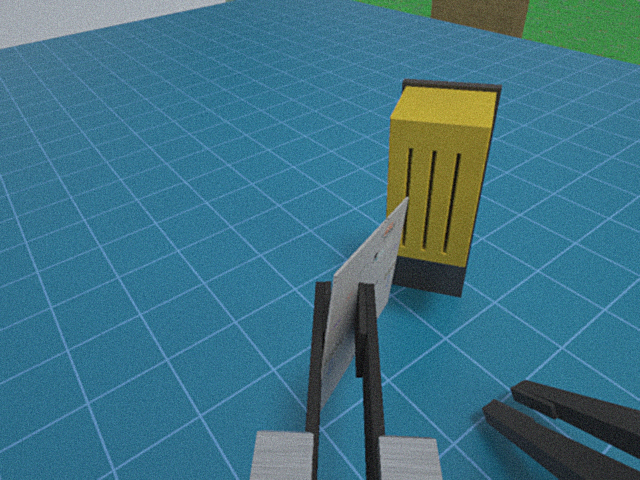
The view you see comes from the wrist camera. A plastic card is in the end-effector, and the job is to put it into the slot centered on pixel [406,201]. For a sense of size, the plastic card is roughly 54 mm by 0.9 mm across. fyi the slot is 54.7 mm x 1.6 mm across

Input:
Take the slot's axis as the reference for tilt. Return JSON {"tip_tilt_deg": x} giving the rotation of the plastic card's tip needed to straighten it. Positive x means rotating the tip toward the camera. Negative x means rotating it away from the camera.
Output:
{"tip_tilt_deg": 16}
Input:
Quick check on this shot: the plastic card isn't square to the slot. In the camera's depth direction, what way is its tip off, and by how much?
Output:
Away from the camera, 16°
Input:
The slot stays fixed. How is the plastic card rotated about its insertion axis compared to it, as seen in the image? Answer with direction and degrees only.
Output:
clockwise 4 degrees
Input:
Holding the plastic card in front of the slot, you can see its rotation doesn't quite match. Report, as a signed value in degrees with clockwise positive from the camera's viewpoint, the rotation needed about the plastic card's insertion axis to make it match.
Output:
-4 degrees
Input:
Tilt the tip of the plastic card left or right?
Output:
Left
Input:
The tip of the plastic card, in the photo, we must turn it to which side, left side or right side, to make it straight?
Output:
left
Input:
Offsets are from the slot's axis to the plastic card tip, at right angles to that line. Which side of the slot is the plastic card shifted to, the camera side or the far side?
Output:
The far side, 16.4 mm.
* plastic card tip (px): (396, 252)
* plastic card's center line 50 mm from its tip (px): (362, 300)
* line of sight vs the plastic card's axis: 26°
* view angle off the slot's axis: 35°
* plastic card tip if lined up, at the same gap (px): (398, 223)
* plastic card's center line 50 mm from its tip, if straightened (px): (369, 333)
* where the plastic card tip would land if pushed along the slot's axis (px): (404, 229)
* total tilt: 18°
